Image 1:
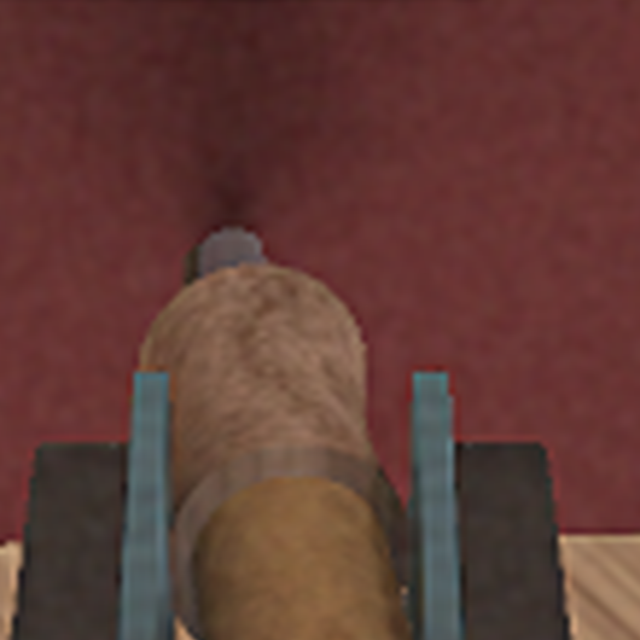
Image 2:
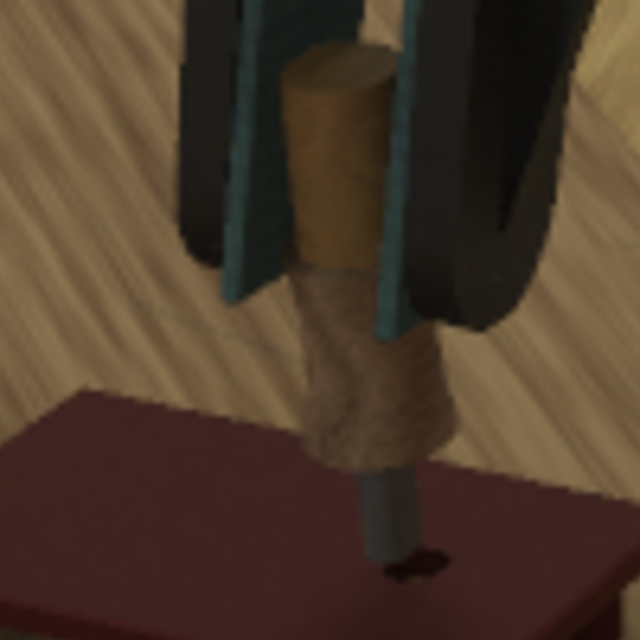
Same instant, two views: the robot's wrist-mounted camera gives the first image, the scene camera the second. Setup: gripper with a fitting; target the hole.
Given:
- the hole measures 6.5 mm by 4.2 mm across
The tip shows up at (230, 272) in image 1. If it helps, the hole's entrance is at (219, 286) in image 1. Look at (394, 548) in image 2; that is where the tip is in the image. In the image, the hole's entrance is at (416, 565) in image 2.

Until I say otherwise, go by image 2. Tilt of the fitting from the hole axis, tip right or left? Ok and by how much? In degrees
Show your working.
Tip at (394, 548)
30 mm back along its center line: (355, 201)
If it were straight, that would be at (392, 192)
The difference has a component of 37.1 px left
At about 13.05 px/mm, that's 37.1 / 13.05 = 2.8 mm
Its back end leans asin(2.8 / 30) = 5° that way, so its tip points right
=> Right, 5°
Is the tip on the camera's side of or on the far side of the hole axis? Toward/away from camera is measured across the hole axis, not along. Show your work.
Image 2: tip at (394, 548), hole at (416, 565)
Image 1: tip at (230, 272), hole at (219, 286)
Let g be the gap along the axis, d the offset away from image 2's camera, and s the offset to the right in image 2
s ≈ -1.7 mm
In image 2 it looks 1.4 mm out along the axis: 0.91 g + 0.42 d = 1.4
In image 1 it looks -0.7 mm out along the axis: 0.59 g + 0.74 d + 0.32 s = -0.7
Solving: g = 2.6 mm, d = -2.3 mm
=> Camera's side
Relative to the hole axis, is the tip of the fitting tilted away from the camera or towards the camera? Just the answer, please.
Away
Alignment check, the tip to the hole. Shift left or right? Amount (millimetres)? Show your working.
Tip at (394, 548), hole at (416, 565)
Gap along the axis ≈ 2.6 mm
Pushed straight in, it lands at (394, 578)
Its miss has a component of 21.8 px left
Scale that way ≈ 12.72 px/mm
Offset = 21.8 / 12.72 = 1.7 mm
=> Right, 1.7 mm
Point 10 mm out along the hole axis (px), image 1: (227, 396)
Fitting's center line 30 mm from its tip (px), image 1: (298, 605)
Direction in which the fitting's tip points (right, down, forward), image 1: [-0.12, -0.42, 0.90]
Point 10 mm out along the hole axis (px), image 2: (416, 449)
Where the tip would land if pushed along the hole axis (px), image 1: (228, 245)
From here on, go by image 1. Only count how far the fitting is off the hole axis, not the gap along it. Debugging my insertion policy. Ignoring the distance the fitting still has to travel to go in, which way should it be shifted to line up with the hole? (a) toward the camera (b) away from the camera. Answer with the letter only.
b
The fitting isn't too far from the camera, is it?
No, it isn't.
